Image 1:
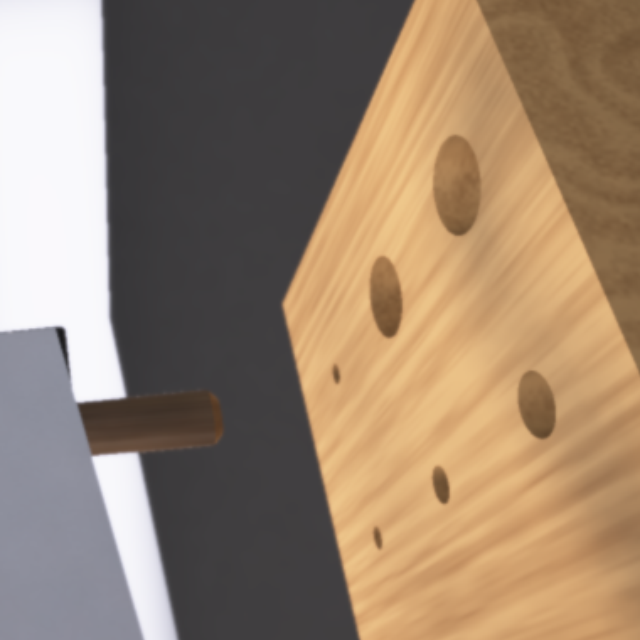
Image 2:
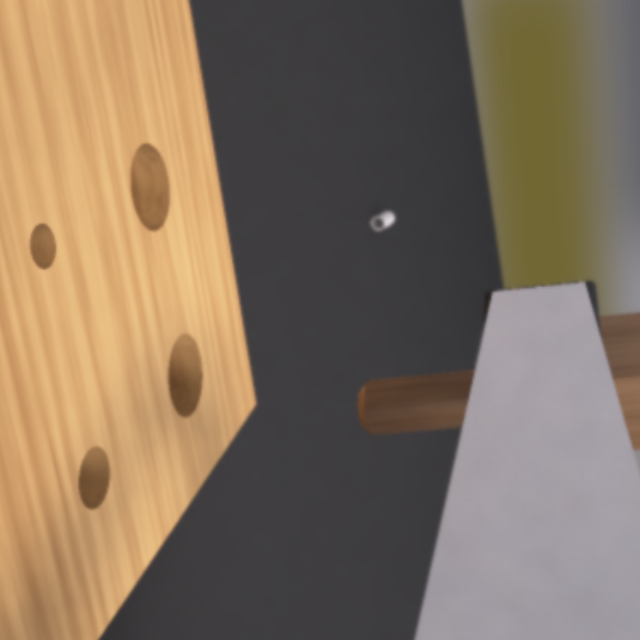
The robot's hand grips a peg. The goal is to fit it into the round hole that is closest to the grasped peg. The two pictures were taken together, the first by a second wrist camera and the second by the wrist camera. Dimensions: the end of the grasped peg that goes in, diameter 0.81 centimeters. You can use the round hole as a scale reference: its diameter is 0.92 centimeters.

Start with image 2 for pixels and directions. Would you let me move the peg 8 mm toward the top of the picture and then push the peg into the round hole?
No. That move goes the wrong way. Tilt the peg's rear end 2° away from the viewer, pivoting on its tip. Move the peg 8 mm toward the bottom of the picture. Then push it straight in.
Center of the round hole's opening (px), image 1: [536, 404]
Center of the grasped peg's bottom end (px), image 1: [219, 416]
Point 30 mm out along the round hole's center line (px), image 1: [310, 418]
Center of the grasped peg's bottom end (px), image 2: [362, 408]
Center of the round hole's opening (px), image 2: [94, 477]
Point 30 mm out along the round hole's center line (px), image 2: [291, 467]
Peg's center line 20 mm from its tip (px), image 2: [495, 396]
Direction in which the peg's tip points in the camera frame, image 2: [-0.99, 0.11, 0.08]
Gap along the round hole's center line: 41 mm
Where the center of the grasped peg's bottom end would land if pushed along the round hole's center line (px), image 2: [97, 423]
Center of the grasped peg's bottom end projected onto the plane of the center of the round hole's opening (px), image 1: [505, 398]
